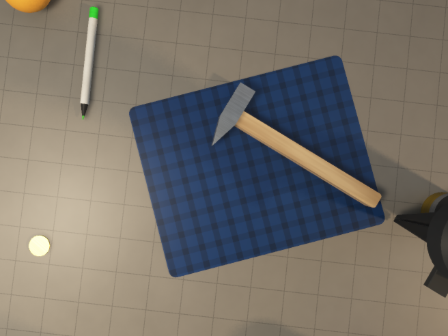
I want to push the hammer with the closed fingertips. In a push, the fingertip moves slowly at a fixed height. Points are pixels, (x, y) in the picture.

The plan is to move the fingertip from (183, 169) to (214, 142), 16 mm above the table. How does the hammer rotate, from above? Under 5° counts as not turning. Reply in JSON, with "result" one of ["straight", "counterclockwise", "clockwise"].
{"result": "straight"}
